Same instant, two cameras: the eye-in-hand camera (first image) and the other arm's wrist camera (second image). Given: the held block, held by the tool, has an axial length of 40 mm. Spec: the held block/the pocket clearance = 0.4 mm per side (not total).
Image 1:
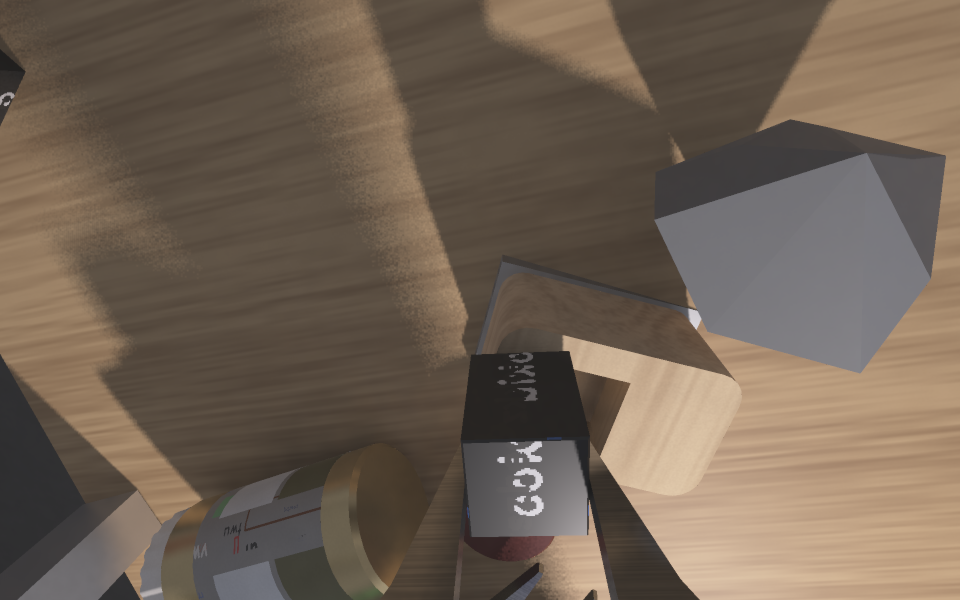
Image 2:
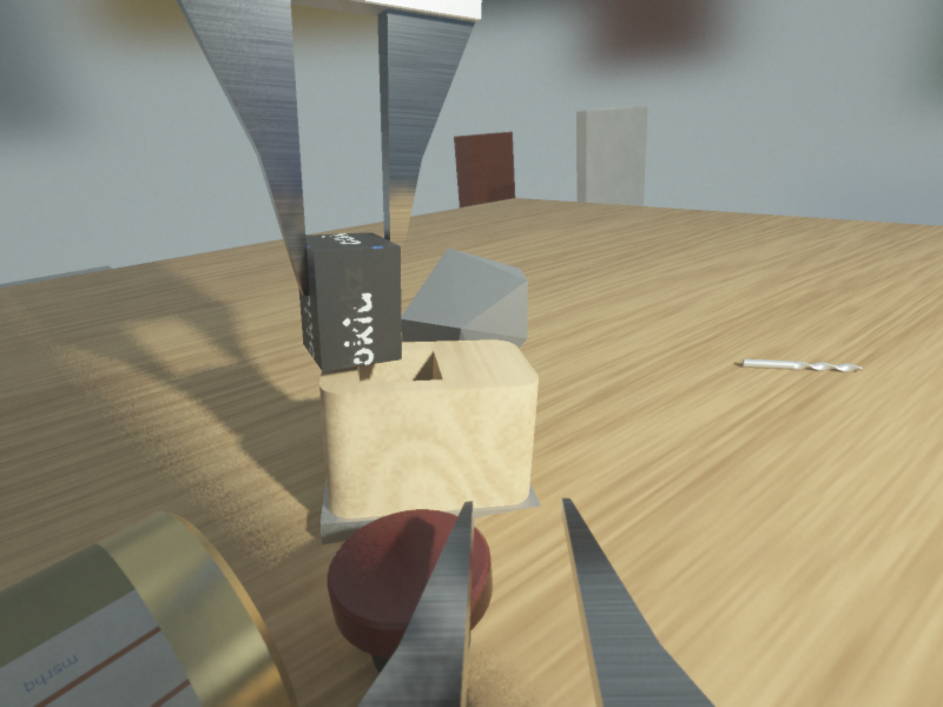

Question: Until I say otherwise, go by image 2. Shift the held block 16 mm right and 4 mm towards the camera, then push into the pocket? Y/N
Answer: No. Twist the held block 18° clockwise, as seen from its tail end. Then make that move, and slide it straight in.
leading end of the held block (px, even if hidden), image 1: [521, 393]
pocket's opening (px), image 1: [569, 411]
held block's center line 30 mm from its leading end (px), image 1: [525, 461]
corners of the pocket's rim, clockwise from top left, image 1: [537, 360], [630, 383], [599, 458], [511, 438]
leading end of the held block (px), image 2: [351, 352]
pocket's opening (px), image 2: [398, 365]
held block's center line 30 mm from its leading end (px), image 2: [347, 269]
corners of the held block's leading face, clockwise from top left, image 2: [305, 345], [375, 336], [399, 360], [323, 371]
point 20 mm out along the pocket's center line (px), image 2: [397, 311]
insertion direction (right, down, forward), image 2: [-0.03, 0.93, 0.36]
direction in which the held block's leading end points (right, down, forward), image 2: [-0.03, 0.93, 0.36]
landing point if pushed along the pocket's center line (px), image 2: [351, 362]
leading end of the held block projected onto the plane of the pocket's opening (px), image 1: [521, 387]
